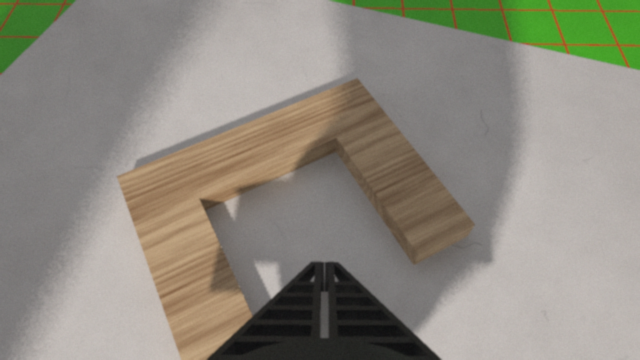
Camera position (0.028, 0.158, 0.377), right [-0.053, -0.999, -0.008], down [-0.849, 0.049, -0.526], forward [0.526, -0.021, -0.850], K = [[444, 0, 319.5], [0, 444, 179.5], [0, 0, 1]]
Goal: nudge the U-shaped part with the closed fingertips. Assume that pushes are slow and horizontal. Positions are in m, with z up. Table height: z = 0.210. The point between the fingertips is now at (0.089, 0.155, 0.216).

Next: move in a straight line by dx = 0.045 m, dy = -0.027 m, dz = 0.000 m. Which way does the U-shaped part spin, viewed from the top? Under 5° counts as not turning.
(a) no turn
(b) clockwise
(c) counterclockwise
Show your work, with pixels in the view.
The push goes from (324, 266) to (381, 164).
In the view, it goes mostly up.
The center of mass is at (281, 190).
The push's line passes right of the center of mass.
Pushing up, right of the center of mass, turns it counterclockwise.
Answer: c
